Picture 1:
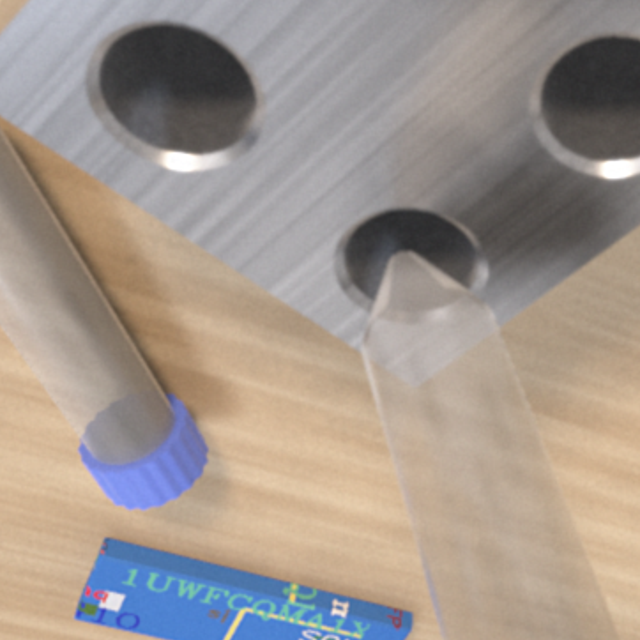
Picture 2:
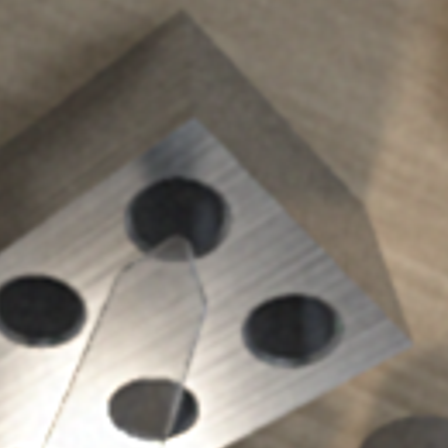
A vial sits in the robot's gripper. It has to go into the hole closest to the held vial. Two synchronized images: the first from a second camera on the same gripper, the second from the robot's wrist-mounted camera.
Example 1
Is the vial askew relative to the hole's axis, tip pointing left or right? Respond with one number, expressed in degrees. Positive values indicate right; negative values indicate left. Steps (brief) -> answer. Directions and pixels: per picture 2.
Tip at x=179, y=245
30 mm back along its center line: x=133, y=369
If it were straight, that would be at x=187, y=377
The difference has a component of 54.0 px left
At about 6.84 px/mm, that's 54.0 / 6.84 = 7.9 mm
Its rear end leans asin(7.9 / 30) = 15° that way, so its tip points right
=> 15

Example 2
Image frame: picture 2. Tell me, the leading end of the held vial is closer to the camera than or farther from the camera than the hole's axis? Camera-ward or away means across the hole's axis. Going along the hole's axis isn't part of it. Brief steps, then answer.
Picture 2: tip at x=179, y=245, hole at x=177, y=220
Picture 1: tip at x=404, y=264, hole at x=411, y=268
Let g be the gap along the axis, d the offset away from picture 2's camera, and s the offset to the right in picture 2
s ≈ 0.0 mm
In picture 2 it looks 4.3 mm out along the axis: 0.61 g + 0.79 d = 4.3
In picture 1 it looks -0.4 mm out along the axis: 0.65 g - 0.73 d + 0.2 s = -0.4
Solving: g = 2.9 mm, d = 3.2 mm
=> Farther

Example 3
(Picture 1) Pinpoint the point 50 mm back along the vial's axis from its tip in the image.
x=514, y=589

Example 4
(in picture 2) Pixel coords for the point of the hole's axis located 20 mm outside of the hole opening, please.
x=182, y=299

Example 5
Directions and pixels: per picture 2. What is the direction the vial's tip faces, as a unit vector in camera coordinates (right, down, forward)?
[0.32, -0.47, 0.82]

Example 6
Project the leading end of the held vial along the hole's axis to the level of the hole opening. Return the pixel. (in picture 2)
x=178, y=235

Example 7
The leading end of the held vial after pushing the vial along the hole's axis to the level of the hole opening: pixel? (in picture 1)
x=405, y=248
